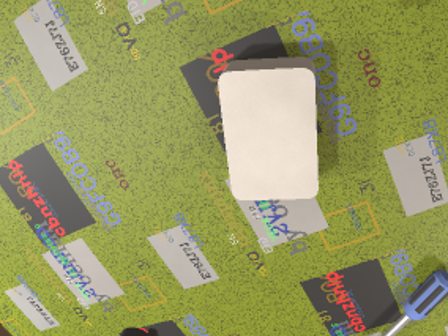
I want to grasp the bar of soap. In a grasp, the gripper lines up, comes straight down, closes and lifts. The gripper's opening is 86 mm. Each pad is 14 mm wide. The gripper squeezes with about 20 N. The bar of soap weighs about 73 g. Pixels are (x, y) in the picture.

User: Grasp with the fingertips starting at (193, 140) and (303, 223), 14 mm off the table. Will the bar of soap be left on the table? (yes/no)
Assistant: yes
